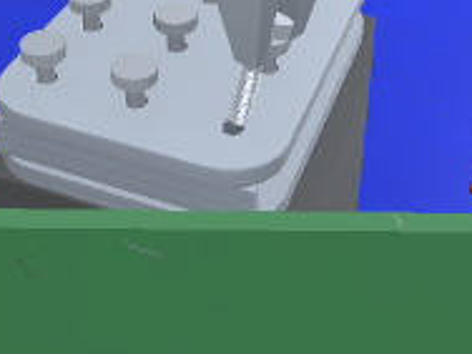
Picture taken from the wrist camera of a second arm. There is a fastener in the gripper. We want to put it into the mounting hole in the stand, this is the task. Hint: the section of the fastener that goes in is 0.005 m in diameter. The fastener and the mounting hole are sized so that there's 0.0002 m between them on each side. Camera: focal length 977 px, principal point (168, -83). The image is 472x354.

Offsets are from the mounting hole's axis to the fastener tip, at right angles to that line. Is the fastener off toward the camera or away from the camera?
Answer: toward the camera

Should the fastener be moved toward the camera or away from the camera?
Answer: away from the camera

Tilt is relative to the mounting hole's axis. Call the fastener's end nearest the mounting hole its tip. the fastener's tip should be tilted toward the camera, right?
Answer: no

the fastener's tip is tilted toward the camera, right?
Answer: yes

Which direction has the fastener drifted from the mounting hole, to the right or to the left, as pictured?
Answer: It has drifted to the right.

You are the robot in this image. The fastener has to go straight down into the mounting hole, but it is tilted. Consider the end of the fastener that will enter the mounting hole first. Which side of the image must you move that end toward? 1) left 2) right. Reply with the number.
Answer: 2

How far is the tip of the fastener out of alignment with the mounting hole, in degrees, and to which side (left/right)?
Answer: 15 degrees, left

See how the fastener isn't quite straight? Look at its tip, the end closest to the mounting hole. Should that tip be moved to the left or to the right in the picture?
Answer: Right
